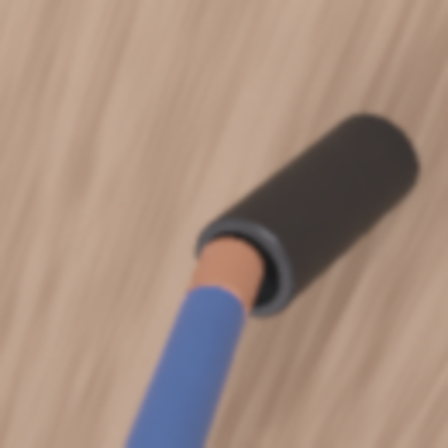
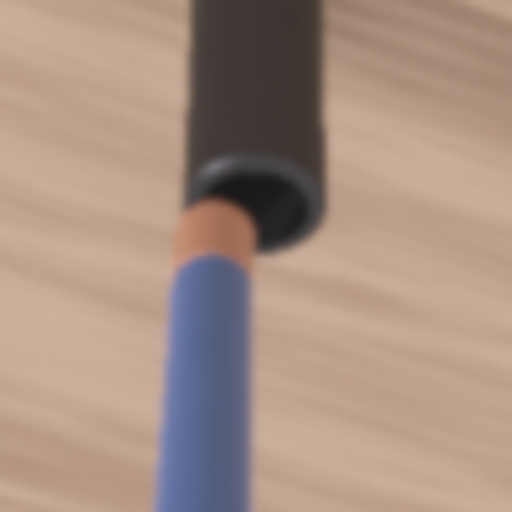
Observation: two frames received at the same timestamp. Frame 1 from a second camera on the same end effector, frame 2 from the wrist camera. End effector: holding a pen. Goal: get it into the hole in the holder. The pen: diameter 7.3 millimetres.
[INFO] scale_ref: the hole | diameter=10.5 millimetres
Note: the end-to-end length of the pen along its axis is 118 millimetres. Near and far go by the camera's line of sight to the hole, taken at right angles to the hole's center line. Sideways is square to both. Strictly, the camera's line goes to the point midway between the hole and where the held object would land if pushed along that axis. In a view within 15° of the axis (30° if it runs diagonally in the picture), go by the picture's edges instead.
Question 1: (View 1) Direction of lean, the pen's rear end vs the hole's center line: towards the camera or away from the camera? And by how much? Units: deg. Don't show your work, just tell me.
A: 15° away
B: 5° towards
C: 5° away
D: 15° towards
D
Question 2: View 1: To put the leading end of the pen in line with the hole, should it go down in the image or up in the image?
Down
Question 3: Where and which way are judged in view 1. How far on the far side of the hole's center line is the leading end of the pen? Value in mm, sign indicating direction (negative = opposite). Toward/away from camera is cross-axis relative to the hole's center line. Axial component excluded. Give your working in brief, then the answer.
View 1: leading end at x=231, y=262, hole at x=242, y=269
View 2: leading end at x=214, y=233, hole at x=254, y=209
Let g be the gap along the axis, d the offset away from view 1's camera, and s the offset downward in view 1
s ≈ -1.4 mm
In view 1 it looks 0.4 mm out along the axis: 0.68 g + 0.74 d = 0.4
In view 2 it looks -3.7 mm across the axis (right is positive): 0.7 d + 0.71 s = -3.7
Solving: g = 4.8 mm, d = -3.9 mm
Answer: -3.9
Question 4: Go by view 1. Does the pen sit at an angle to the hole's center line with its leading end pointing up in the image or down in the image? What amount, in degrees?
15° up
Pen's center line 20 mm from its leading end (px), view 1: x=199, y=352
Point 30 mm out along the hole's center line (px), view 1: x=96, y=388
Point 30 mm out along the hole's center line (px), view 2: x=251, y=461
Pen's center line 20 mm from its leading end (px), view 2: x=210, y=334
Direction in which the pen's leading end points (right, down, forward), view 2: [0.02, -0.29, 0.96]
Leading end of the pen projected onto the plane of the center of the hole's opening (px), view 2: x=215, y=196
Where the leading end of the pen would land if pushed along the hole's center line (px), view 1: x=252, y=245
